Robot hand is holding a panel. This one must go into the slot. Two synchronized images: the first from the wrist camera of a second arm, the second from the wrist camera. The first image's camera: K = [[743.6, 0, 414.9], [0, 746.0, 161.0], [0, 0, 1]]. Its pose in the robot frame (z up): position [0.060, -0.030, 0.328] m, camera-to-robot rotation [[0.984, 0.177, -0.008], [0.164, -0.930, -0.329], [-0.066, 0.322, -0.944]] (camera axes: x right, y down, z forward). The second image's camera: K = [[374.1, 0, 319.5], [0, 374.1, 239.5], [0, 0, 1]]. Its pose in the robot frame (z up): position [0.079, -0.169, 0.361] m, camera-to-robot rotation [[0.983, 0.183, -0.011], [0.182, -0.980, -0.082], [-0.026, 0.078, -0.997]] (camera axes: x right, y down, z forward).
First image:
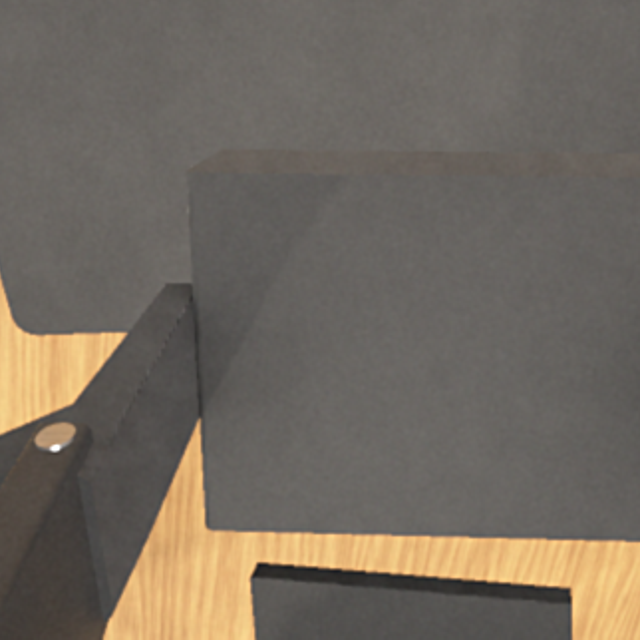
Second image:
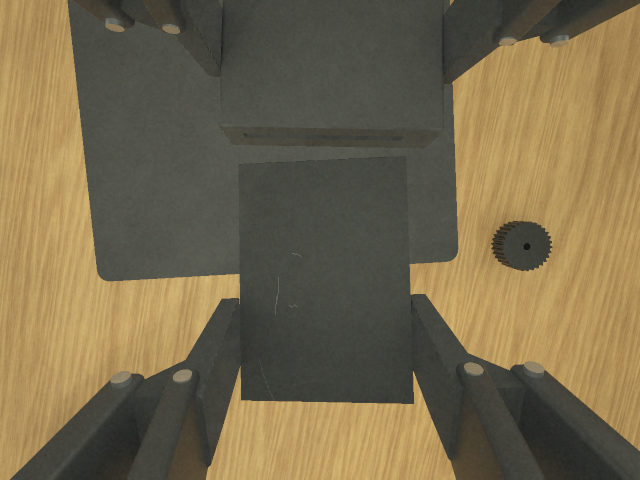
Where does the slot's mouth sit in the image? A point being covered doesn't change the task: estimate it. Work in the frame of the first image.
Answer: [414, 502]
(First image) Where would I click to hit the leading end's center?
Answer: [407, 581]
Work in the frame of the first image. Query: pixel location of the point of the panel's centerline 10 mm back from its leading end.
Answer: [409, 626]
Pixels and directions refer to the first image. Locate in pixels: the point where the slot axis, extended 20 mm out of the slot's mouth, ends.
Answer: [413, 591]
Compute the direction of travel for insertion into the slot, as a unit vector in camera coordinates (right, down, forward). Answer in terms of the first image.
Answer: [0.00, -0.98, -0.19]
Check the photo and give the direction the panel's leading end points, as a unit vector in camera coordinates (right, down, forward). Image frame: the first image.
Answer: [-0.03, -0.98, -0.20]
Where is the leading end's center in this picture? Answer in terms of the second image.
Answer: [320, 161]
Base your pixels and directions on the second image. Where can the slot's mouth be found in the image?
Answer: [323, 137]
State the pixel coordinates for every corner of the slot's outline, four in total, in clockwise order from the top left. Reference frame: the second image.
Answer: [243, 133], [403, 136], [401, 140], [245, 137]
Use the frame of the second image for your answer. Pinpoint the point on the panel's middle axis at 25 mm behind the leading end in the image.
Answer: [322, 228]
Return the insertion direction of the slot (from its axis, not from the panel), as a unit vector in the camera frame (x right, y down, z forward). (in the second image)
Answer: [0.02, -1.00, 0.06]
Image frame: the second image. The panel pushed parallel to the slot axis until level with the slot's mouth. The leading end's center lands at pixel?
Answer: [321, 130]
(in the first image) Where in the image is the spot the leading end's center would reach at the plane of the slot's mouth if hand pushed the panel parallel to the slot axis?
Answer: [407, 527]
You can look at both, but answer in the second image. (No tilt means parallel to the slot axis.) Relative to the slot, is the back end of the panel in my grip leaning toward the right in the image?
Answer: Yes
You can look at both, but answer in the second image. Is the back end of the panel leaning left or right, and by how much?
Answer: Right, 2°
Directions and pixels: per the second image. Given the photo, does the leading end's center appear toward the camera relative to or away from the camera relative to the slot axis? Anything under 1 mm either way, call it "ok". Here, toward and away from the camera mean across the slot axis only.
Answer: Toward
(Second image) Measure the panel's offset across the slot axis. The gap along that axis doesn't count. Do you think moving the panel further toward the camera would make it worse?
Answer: Yes
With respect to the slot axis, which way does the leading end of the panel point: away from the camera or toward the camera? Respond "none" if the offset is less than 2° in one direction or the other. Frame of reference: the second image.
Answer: none
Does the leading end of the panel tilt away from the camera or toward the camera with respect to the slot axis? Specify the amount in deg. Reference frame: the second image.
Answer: 1° toward
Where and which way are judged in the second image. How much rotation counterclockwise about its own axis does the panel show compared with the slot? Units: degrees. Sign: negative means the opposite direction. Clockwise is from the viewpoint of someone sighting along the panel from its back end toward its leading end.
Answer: 7
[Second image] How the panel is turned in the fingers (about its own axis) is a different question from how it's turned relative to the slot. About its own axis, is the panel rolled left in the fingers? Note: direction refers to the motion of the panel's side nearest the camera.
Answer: Yes
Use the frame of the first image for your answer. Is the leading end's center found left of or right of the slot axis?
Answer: Left
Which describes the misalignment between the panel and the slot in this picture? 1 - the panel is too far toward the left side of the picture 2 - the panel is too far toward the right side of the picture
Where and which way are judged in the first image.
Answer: 1
